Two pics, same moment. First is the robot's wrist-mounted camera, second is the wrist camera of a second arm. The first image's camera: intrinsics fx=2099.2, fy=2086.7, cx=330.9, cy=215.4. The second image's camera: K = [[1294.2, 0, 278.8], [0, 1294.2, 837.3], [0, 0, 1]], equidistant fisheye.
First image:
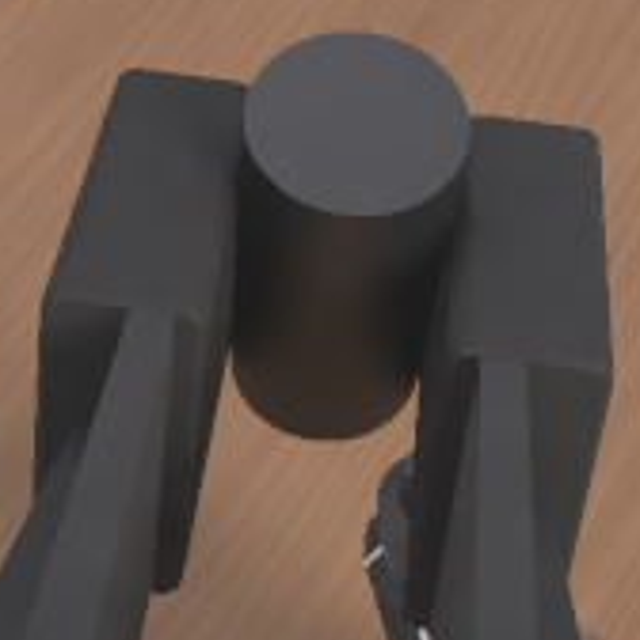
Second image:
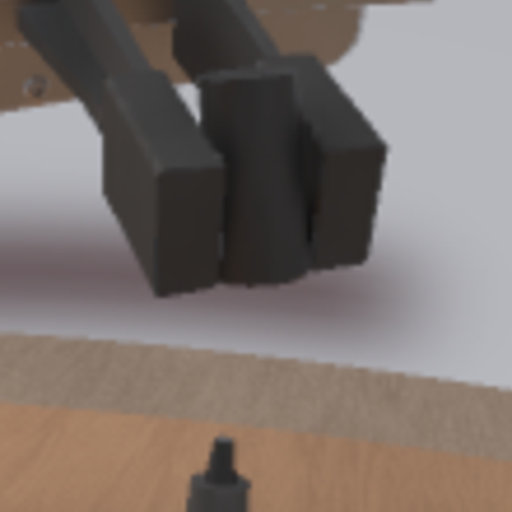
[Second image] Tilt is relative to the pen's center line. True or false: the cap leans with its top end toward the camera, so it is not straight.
True
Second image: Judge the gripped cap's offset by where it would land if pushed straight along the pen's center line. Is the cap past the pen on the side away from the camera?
Yes
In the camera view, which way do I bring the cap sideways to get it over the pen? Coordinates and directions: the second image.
To the left
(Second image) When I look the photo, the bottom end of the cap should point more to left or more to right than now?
left
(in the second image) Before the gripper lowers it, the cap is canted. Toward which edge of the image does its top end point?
Left
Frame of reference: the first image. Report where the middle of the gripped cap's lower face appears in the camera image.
(324, 358)
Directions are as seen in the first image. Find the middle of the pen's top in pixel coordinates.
(421, 465)
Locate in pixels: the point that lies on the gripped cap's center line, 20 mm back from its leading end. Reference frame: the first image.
(343, 223)
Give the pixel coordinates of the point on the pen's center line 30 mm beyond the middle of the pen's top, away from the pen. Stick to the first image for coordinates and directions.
(386, 302)
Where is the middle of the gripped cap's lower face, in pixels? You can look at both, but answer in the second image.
(262, 274)
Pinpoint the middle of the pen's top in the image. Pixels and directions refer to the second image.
(224, 439)
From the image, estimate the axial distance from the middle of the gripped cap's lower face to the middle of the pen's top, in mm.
26.7
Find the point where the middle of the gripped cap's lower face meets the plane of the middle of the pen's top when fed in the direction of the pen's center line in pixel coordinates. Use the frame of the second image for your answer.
(245, 432)
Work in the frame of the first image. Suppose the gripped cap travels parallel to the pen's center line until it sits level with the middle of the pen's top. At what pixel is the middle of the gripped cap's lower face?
(363, 497)
